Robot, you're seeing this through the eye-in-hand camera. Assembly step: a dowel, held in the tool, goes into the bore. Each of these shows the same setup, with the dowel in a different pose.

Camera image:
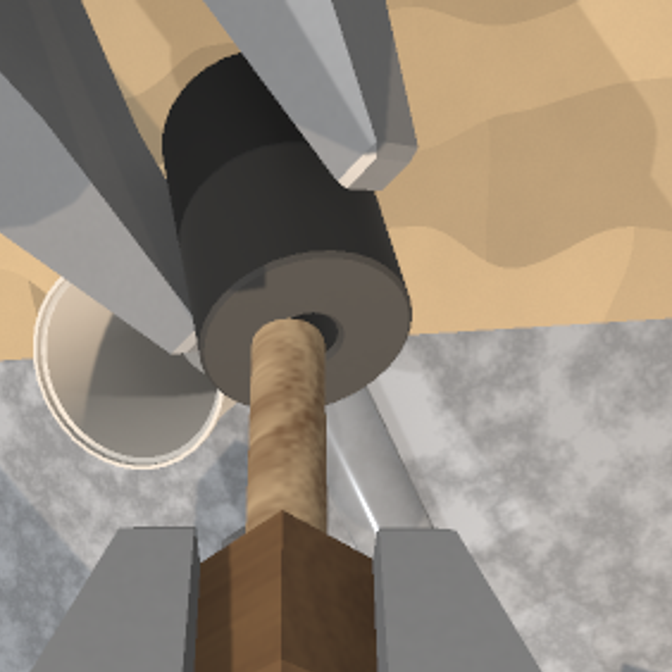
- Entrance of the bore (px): (306, 341)

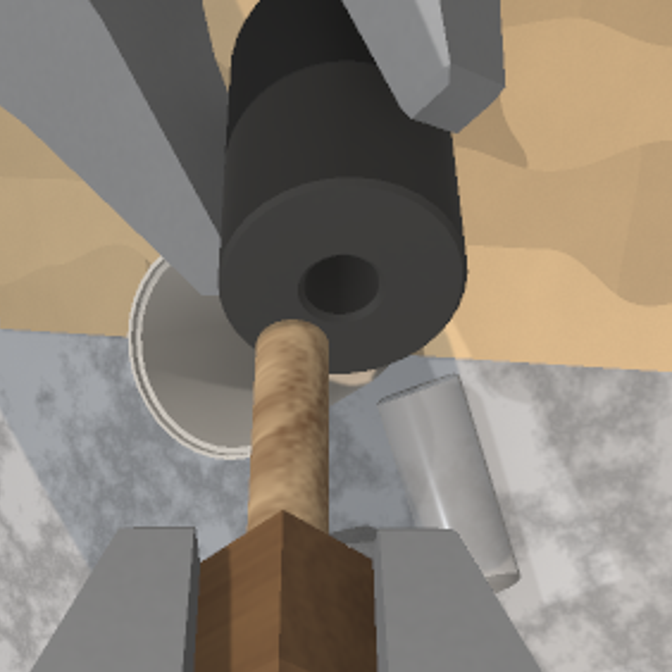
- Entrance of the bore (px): (341, 289)

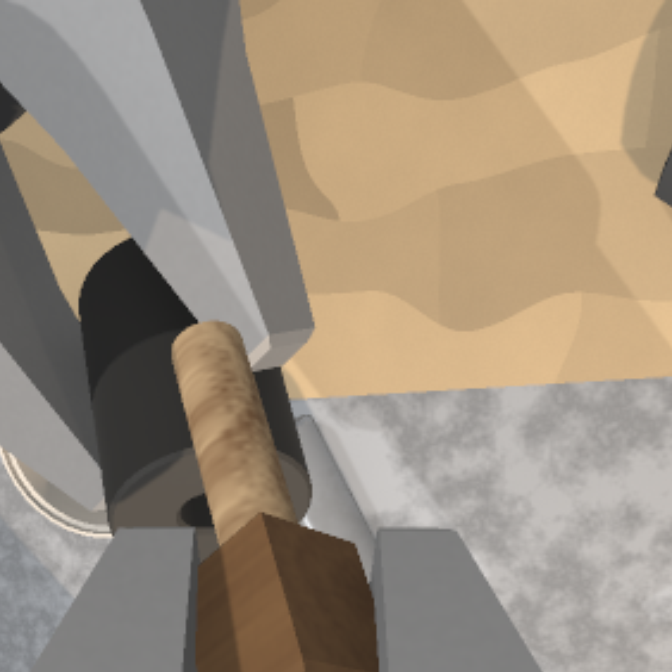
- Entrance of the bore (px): (212, 514)
